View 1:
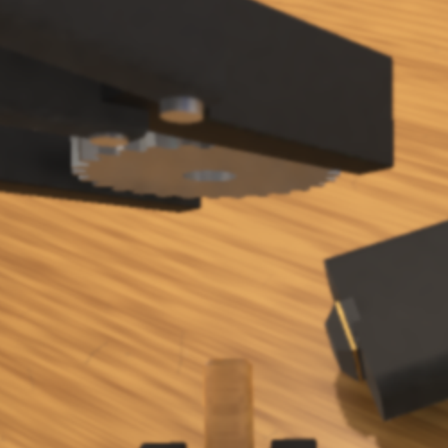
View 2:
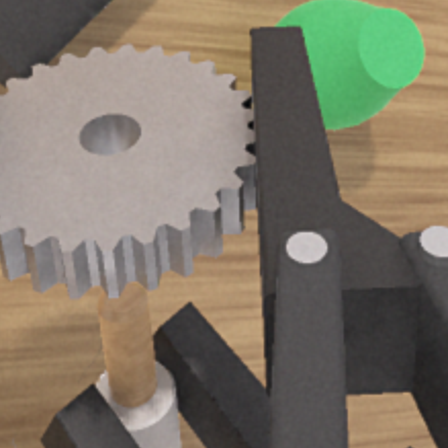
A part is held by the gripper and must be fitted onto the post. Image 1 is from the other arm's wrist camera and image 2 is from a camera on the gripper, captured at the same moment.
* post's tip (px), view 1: (227, 358)
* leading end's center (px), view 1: (209, 176)
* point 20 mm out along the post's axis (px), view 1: (225, 246)
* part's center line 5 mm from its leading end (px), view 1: (209, 147)
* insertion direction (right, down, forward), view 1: [0.02, 1.00, 0.01]
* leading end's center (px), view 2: (115, 177)
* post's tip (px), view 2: (122, 297)
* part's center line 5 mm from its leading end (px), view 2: (112, 152)
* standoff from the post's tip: 31.6 mm
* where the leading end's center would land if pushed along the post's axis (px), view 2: (132, 320)
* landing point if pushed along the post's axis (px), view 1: (213, 359)
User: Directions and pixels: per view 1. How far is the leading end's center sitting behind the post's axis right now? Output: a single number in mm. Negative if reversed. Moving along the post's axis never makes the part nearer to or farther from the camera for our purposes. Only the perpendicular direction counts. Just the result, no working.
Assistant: -4.8
